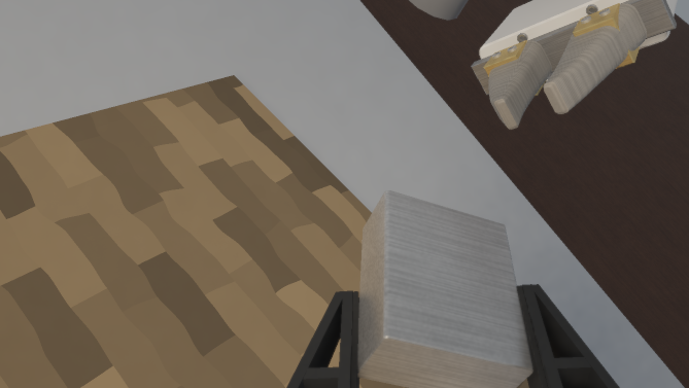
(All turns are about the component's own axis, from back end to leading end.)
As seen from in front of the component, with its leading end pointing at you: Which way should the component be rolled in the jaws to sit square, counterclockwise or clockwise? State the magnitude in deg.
24° clockwise

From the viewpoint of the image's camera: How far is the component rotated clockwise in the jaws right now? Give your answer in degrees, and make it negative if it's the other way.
+24

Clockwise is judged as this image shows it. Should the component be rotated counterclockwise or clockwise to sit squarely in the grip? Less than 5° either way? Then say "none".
Counterclockwise

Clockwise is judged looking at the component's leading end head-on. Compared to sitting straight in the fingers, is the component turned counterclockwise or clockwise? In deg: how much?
24° counterclockwise
